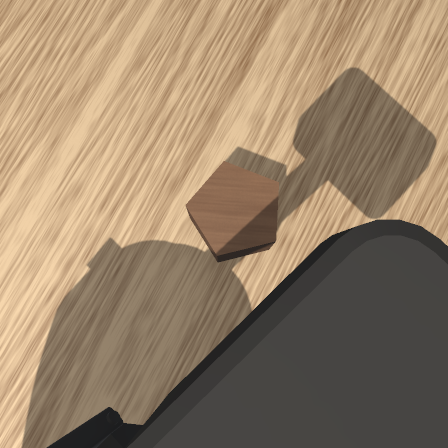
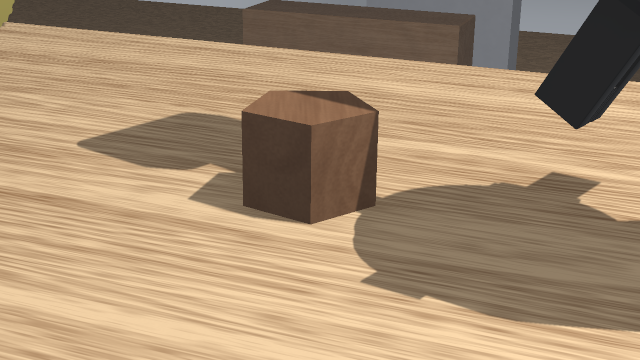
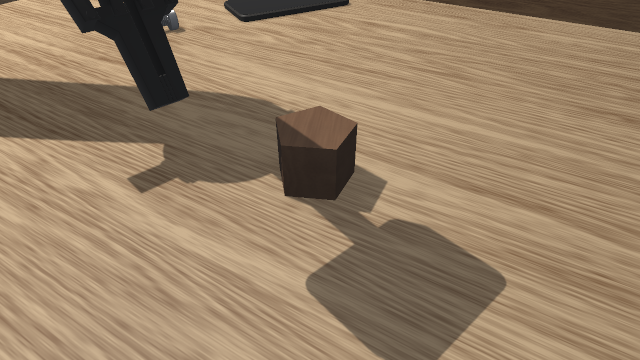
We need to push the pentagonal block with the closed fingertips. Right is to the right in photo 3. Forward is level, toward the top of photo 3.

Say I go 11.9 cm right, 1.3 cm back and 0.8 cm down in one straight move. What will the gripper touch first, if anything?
The pentagonal block
